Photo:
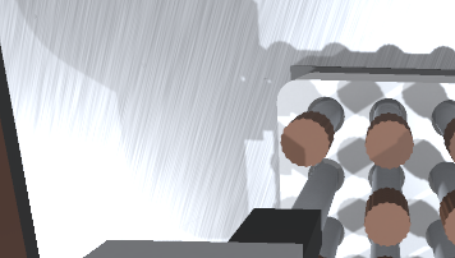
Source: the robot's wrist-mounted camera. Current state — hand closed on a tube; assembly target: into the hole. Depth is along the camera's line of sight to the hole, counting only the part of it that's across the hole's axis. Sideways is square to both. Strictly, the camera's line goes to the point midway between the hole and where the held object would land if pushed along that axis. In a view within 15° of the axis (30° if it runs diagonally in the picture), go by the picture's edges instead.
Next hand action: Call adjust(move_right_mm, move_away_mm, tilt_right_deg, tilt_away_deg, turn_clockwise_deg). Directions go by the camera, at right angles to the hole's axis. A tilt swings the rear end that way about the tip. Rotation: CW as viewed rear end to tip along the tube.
adjust(0.2, 0.5, 0, 0, 0)
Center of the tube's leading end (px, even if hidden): [325, 176]
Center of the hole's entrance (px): [326, 176]
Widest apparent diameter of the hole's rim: 37 px
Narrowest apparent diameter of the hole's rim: 35 px
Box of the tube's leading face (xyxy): [313, 164, 338, 188]
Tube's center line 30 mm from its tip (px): [314, 202]
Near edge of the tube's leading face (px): [330, 165]
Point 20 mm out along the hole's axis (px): [319, 192]
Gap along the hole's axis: 2 mm
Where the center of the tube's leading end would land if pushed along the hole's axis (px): [326, 175]
